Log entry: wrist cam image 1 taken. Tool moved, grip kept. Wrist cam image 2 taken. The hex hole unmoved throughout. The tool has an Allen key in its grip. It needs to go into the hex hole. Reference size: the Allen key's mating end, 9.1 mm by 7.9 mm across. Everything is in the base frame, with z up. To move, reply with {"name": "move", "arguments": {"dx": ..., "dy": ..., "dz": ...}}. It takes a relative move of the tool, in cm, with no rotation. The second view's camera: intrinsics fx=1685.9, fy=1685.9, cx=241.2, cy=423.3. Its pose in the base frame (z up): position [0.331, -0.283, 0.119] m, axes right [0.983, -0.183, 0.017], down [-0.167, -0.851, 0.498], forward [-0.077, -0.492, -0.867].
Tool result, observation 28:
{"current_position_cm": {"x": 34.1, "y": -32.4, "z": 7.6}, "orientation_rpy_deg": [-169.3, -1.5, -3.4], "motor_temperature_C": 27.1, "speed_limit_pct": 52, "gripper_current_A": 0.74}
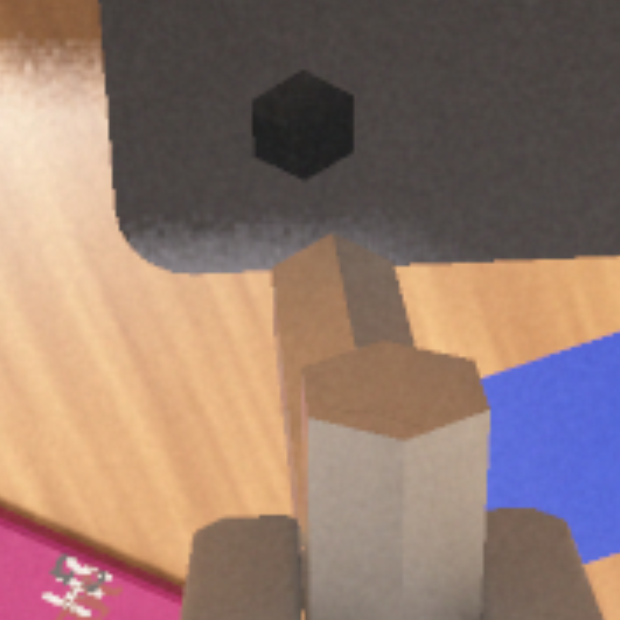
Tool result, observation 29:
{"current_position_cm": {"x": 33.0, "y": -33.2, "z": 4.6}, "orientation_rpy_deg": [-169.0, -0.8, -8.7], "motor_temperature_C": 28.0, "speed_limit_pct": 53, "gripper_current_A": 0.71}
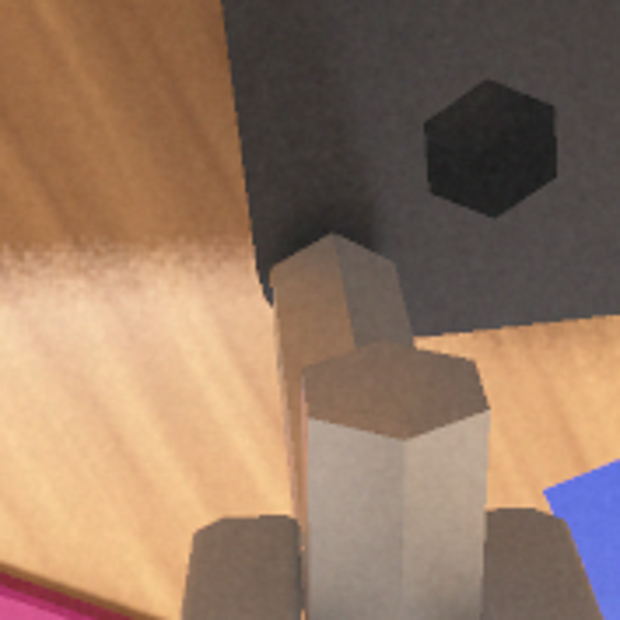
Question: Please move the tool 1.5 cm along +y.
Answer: {"name": "move", "arguments": {"dx": 0.0, "dy": 1.5, "dz": 0.0}}
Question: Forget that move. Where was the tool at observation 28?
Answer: {"x": 34.1, "y": -32.4, "z": 7.6}
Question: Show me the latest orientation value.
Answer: [-169.0, -0.8, -8.7]
